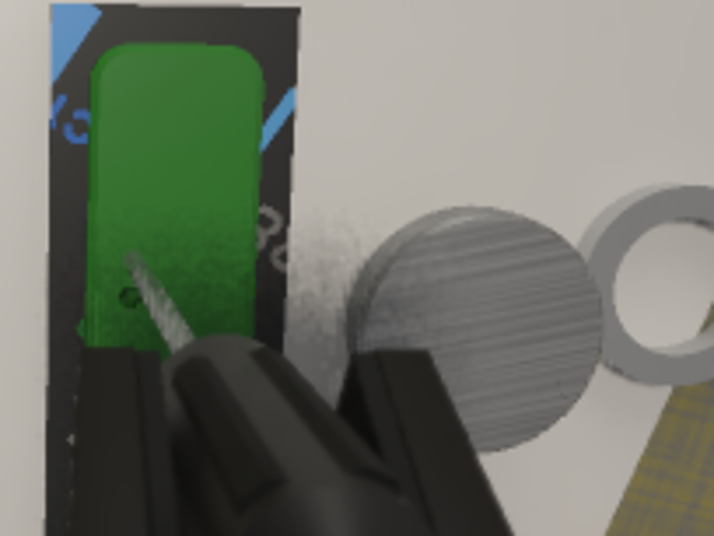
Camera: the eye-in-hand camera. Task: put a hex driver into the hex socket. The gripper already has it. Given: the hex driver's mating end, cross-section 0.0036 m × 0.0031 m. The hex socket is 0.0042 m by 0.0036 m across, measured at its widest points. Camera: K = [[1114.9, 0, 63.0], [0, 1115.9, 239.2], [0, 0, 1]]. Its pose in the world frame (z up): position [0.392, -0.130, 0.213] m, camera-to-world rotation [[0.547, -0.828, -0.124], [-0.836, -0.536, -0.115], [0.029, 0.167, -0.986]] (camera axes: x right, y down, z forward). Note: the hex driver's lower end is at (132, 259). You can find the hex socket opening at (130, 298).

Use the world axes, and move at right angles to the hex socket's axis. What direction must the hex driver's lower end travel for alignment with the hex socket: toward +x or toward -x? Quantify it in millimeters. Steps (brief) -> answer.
Move to the right ≈ 0.1 mm, along [0.55, -0.84, 0.00]
Move toward the bottom of the picture ≈ 8.2 mm, along [-0.84, -0.55, 0.00]
x: 0.1 × 0.55 + 8.2 × -0.84 = -6.8 mm
Answer: 6.8 mm -x

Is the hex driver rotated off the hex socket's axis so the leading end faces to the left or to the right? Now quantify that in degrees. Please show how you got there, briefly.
Leading end at (132, 259)
50 mm back along its center line: (173, 327)
If it were straight, that would be at (165, 327)
The difference has a component of 7.8 px to the right
At about 7.35 px/mm, that's 7.8 / 7.35 = 1.1 mm
Its tail end leans asin(1.1 / 50) = 1° that way, so its leading end points to the left
Answer: 1° left

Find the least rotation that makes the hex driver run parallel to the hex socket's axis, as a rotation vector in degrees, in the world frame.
[-1, -1, 0]

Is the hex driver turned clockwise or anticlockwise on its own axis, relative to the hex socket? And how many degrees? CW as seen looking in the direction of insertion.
Hard to tell from this view: somewhere between 5° clockwise and 38° anticlockwise. A closer look or another angle would help.

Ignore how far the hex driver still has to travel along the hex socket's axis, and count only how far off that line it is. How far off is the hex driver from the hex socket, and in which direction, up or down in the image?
8.2 mm up

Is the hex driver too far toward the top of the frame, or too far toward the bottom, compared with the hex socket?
Too far toward the top

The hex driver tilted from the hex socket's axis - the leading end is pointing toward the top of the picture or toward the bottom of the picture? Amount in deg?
0°

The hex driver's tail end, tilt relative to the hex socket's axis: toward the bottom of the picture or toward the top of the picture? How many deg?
0°

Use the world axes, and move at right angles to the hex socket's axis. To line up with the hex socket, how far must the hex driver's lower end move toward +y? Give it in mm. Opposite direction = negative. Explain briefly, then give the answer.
Move to the right ≈ 0.1 mm, along [0.55, -0.84, 0.00]
Move toward the bottom of the picture ≈ 8.2 mm, along [-0.84, -0.55, 0.00]
y: 0.1 × -0.84 + 8.2 × -0.55 = -4.6 mm
Answer: -4.6
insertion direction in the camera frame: [-0.03, -0.17, 0.99]
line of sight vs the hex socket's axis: 14°
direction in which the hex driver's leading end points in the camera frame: [-0.05, -0.17, 0.98]

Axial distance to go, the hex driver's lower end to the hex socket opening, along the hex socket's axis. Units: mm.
Hard to tell when looking along the axis: probably 0 to 18 mm. A look from the side would settle it.
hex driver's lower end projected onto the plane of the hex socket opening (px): (130, 254)
